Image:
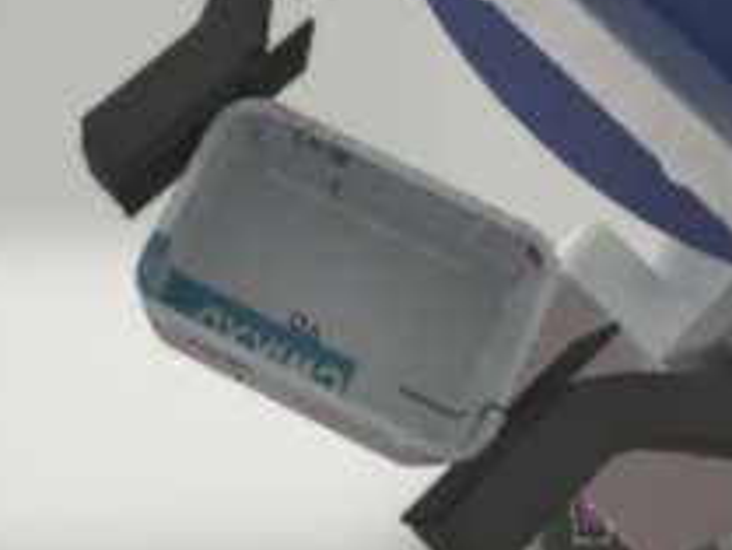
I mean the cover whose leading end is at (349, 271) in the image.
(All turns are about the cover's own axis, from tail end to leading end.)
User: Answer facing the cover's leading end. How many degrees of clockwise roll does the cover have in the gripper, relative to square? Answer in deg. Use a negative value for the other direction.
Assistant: -21
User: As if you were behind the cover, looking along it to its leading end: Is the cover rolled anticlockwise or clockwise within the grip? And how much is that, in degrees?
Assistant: 21° clockwise
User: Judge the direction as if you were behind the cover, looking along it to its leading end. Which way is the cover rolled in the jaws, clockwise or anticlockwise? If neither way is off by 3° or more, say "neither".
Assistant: Clockwise
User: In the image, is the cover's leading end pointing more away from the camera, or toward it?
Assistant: Toward
